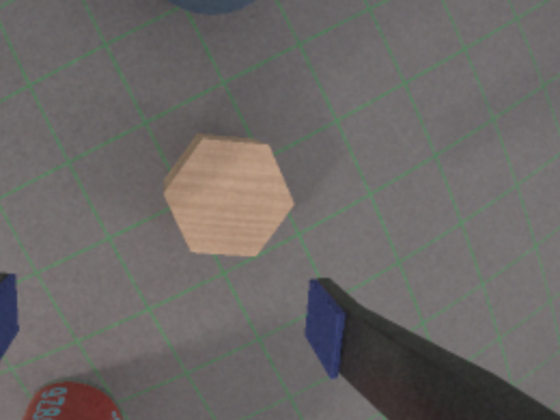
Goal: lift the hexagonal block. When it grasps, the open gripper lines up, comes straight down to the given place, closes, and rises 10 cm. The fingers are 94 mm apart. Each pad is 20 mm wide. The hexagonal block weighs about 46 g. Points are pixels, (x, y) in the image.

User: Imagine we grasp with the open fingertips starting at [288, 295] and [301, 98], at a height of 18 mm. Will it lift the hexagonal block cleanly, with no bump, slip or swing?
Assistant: No
